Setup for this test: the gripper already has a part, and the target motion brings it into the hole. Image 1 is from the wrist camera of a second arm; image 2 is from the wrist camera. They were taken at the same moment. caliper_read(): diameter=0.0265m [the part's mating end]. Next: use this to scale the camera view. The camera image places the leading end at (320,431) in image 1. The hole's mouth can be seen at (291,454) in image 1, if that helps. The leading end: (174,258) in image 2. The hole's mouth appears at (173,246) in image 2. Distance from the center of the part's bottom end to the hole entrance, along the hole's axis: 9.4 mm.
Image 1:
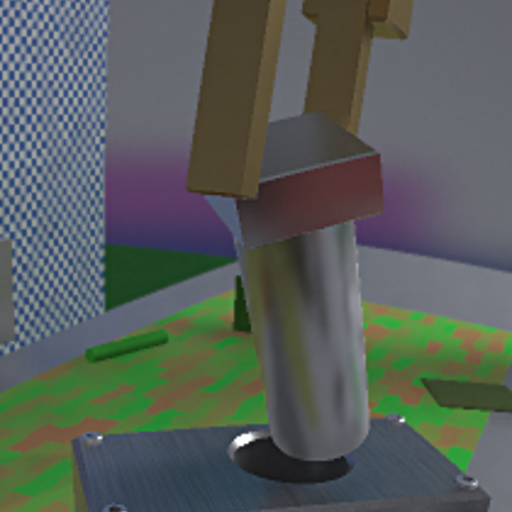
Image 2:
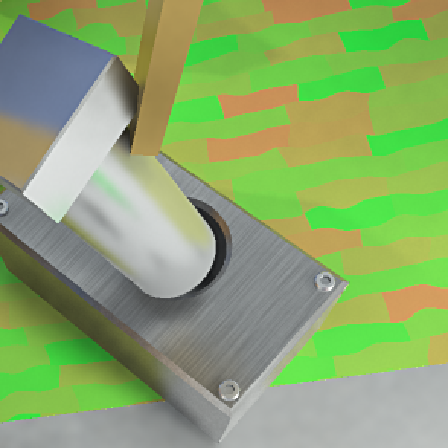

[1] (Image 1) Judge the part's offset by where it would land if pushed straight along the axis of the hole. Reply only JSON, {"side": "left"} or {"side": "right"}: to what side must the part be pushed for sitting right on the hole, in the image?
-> {"side": "left"}
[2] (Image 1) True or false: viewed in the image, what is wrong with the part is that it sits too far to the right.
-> True
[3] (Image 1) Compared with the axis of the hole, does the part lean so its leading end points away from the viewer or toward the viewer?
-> away
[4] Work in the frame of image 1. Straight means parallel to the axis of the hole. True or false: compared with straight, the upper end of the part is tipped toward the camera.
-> True
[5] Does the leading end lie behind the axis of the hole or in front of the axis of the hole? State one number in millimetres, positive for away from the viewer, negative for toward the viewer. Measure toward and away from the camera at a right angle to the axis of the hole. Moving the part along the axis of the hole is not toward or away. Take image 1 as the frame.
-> -3.6
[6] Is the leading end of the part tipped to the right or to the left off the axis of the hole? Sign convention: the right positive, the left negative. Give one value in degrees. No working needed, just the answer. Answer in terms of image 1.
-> 10
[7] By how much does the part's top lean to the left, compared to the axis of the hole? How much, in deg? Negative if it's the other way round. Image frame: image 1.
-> 10
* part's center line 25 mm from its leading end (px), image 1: (311,357)
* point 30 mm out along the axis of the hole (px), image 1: (301,351)
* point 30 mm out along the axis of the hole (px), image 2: (176,197)
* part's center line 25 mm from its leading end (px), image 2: (139,221)
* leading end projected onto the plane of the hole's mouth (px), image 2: (174,270)
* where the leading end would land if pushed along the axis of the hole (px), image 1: (317,462)
